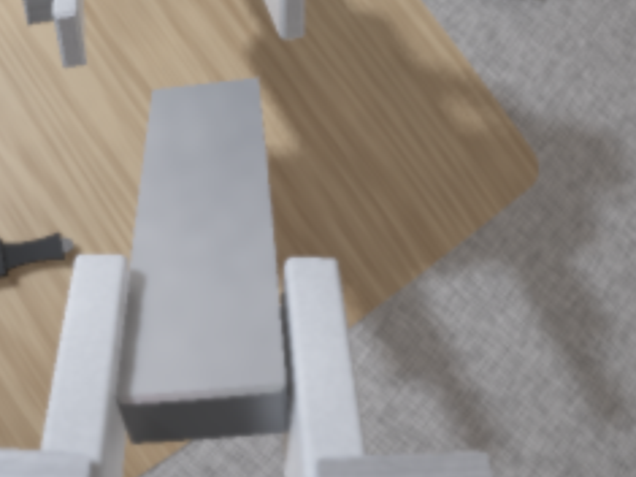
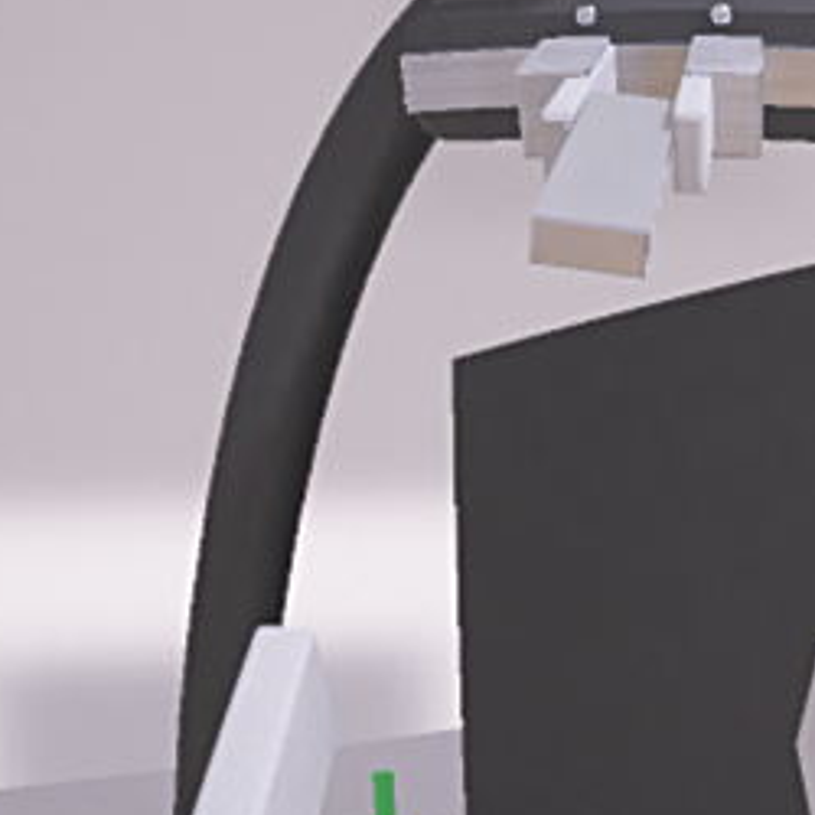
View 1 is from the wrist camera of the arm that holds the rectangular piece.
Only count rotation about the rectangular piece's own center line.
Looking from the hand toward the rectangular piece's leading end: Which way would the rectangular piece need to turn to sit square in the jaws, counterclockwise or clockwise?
clockwise

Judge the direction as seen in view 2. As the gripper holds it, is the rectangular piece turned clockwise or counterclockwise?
clockwise

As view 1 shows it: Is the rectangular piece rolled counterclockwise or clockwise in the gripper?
counterclockwise

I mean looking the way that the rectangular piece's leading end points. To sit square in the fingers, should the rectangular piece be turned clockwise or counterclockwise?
clockwise

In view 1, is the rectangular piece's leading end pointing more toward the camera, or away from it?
away
